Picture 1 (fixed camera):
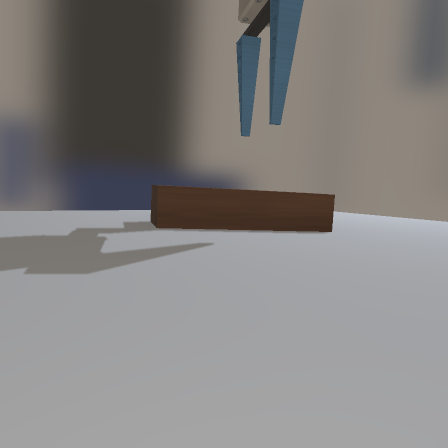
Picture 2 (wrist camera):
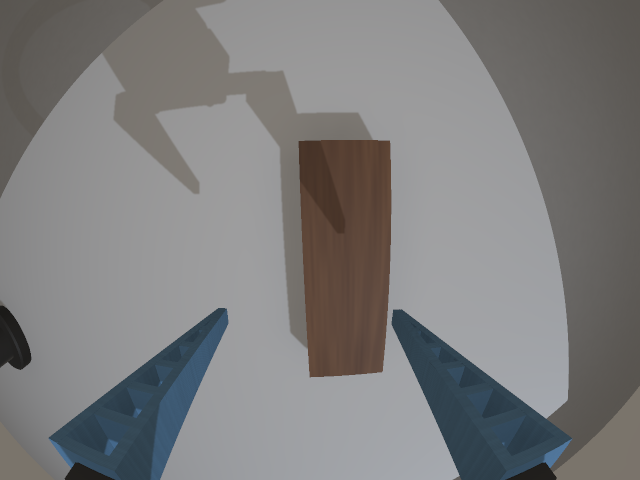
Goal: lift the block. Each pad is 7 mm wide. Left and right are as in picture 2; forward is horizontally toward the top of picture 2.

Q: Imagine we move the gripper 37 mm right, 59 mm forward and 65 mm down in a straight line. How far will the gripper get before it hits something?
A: About 77 mm
